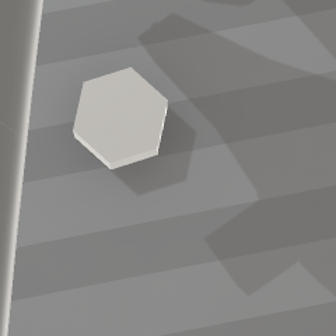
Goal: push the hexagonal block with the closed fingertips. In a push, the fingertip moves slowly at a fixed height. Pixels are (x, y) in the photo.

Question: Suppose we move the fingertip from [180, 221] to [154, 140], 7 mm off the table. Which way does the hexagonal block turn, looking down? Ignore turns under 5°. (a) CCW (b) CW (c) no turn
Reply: a
